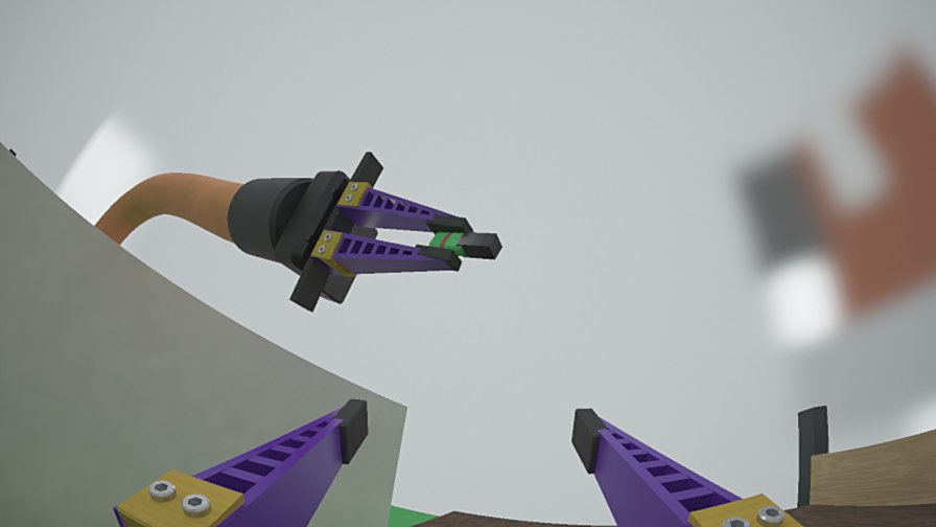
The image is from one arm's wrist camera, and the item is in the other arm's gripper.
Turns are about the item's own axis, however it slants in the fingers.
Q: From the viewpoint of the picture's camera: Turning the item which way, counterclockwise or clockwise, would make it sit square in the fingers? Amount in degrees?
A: Counterclockwise, 16.4°
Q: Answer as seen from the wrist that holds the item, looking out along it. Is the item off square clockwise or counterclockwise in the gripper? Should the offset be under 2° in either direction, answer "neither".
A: Counterclockwise
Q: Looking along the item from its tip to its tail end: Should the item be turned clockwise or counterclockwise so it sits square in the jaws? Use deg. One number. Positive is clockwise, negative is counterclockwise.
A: -16.4
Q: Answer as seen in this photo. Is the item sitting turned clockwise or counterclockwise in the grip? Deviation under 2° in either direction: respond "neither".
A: Clockwise
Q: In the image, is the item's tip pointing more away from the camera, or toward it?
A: Toward
